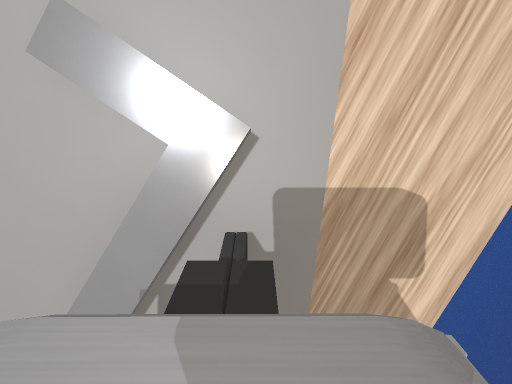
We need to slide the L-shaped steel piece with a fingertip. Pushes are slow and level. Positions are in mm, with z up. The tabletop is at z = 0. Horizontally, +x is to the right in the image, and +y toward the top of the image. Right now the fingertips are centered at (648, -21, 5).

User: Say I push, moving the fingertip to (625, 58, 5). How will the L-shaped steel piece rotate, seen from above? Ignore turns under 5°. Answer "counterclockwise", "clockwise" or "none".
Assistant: counterclockwise

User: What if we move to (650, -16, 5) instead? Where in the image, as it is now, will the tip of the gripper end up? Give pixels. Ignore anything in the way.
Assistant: (240, 236)

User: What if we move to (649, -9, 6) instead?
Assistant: (237, 224)
